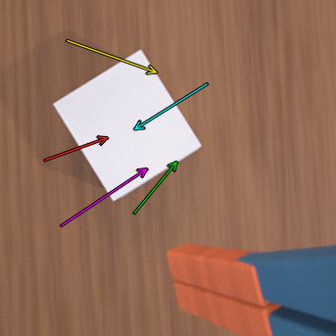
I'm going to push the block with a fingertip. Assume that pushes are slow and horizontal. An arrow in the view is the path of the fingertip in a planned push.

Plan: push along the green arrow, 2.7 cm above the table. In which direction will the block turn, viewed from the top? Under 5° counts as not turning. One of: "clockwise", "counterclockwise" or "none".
counterclockwise
